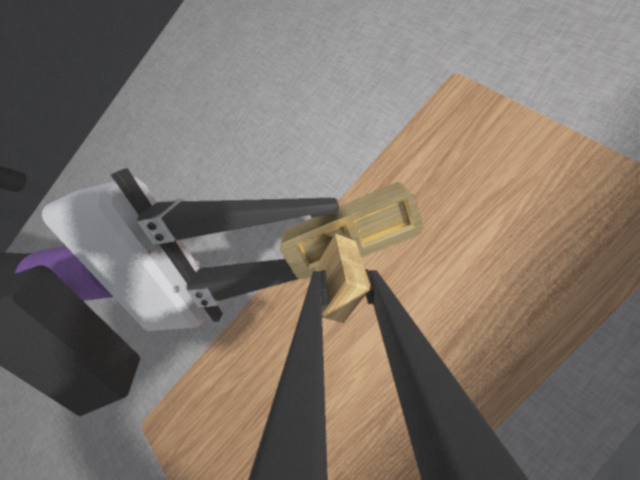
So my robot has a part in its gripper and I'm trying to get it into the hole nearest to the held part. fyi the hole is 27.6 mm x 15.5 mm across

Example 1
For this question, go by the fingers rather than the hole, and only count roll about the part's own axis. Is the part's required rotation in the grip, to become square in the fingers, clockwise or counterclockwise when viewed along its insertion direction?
Counterclockwise
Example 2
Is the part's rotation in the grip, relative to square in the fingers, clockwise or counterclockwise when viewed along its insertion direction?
Clockwise
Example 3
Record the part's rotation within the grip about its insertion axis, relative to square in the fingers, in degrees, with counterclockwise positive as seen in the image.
-26°
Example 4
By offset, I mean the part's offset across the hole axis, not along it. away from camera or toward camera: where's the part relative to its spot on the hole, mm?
away from camera, 2.1 mm
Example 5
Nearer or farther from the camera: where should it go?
nearer
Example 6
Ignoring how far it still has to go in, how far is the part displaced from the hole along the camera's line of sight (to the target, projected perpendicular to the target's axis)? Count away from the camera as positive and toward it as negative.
+2.1 mm
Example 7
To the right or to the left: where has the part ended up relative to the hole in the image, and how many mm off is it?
To the right, 4.3 mm
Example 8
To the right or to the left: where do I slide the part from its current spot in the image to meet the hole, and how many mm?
To the left, 4.3 mm
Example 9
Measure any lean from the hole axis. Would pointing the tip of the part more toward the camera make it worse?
Yes
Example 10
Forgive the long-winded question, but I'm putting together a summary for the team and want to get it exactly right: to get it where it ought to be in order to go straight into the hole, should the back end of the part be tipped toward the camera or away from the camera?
Toward
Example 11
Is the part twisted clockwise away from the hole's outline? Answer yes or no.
No
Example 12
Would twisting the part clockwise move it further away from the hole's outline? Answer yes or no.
No
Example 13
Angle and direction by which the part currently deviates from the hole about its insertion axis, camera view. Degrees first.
40° counterclockwise
